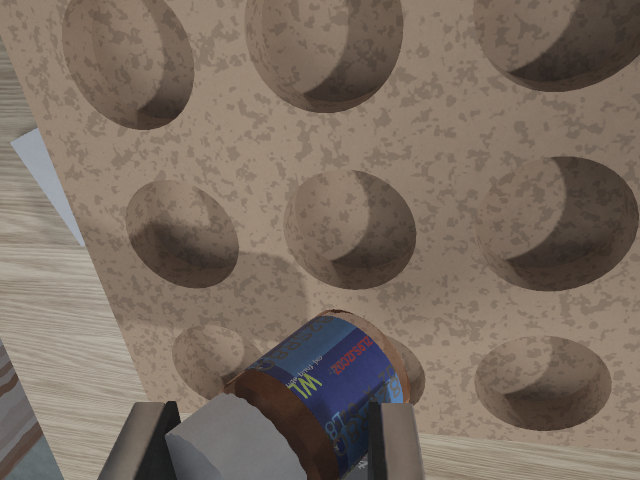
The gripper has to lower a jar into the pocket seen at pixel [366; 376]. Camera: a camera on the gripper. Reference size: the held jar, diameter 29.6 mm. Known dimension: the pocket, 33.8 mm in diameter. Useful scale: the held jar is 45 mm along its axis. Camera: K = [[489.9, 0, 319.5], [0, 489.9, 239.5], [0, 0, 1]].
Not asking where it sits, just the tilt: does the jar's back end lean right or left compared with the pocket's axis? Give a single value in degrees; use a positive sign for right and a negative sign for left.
-27

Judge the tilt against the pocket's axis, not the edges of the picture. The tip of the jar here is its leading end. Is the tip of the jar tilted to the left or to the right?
The tip is tilted to the right.

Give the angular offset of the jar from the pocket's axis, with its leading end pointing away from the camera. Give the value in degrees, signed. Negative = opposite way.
-6

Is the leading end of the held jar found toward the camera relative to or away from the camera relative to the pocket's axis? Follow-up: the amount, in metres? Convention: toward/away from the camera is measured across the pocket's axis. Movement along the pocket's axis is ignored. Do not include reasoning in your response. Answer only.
0.0225 m toward

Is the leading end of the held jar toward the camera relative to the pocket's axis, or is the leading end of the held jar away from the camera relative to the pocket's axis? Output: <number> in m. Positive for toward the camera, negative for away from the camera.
0.0225
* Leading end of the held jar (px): (361, 359)
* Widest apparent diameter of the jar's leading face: 110 px
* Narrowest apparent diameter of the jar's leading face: 63 px
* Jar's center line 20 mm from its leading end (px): (305, 411)
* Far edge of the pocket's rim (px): (357, 415)
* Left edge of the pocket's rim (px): (311, 361)
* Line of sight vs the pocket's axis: 44 deg
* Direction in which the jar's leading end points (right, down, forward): [0.65, -0.40, 0.64]
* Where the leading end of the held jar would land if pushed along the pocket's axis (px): (371, 314)
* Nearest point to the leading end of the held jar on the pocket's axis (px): (356, 425)
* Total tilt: 28 deg
